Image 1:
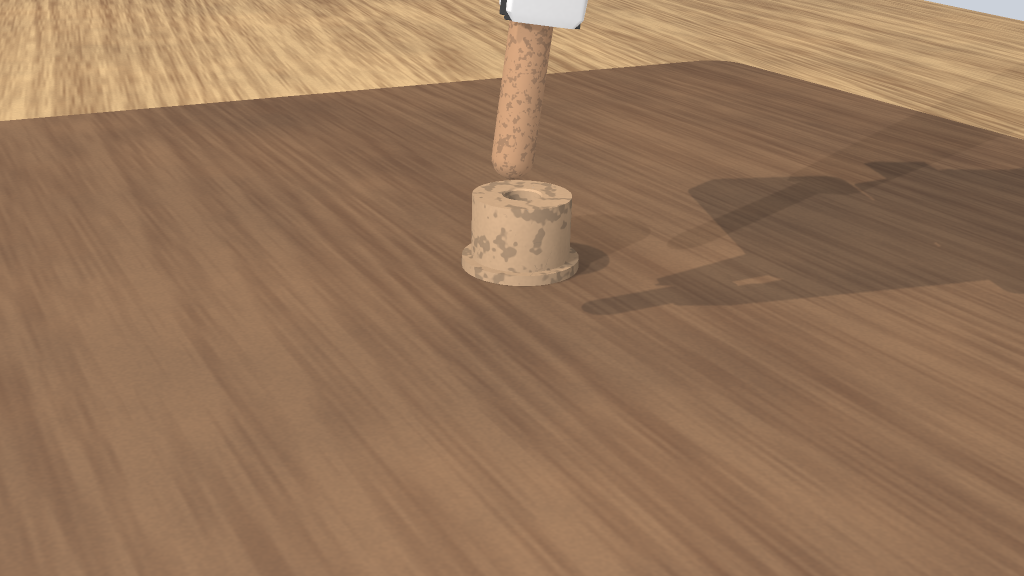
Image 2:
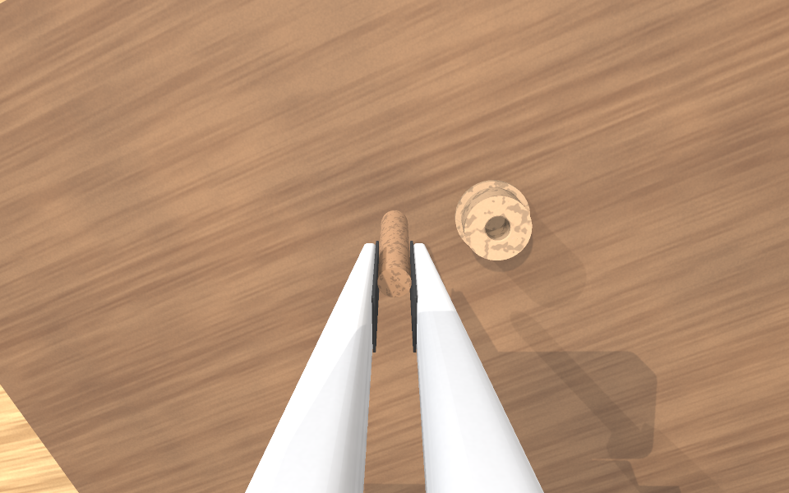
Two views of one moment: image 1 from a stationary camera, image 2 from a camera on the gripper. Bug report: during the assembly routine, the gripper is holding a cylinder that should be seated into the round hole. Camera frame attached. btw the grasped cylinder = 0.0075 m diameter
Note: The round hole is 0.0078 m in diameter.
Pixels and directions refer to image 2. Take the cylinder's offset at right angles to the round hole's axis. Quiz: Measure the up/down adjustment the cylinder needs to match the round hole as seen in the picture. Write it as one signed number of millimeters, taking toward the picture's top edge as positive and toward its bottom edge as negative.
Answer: -6.2 mm

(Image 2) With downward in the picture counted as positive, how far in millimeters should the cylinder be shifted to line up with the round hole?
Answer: +6.2 mm

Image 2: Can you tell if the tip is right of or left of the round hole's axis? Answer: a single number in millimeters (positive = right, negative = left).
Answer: -31.7

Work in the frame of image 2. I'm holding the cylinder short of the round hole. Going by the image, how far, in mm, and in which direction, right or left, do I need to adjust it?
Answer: 31.7 mm, right

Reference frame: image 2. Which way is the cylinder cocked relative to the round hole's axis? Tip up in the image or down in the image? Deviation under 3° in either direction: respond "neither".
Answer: up

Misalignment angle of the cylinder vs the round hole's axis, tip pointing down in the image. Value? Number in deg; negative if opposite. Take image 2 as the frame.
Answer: -6.5

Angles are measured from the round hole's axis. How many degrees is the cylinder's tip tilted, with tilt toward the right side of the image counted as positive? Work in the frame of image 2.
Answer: -2.6°

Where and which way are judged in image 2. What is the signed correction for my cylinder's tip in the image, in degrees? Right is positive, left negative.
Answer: 2.6°
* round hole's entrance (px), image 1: [522, 194]
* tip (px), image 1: [510, 178]
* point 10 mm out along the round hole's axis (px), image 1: [523, 147]
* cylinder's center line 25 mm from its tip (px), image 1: [529, 36]
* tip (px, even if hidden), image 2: [394, 218]
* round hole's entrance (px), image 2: [498, 228]
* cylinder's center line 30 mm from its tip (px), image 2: [394, 264]
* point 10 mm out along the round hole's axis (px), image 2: [502, 238]
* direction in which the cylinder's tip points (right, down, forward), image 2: [0.00, -0.41, 0.91]
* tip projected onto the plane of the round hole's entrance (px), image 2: [396, 208]
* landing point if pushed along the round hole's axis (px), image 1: [508, 246]

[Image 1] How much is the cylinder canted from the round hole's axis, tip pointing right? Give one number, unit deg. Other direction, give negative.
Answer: -6.2

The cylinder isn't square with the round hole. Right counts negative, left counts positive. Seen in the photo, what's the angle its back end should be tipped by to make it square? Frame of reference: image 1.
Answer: 6.2°
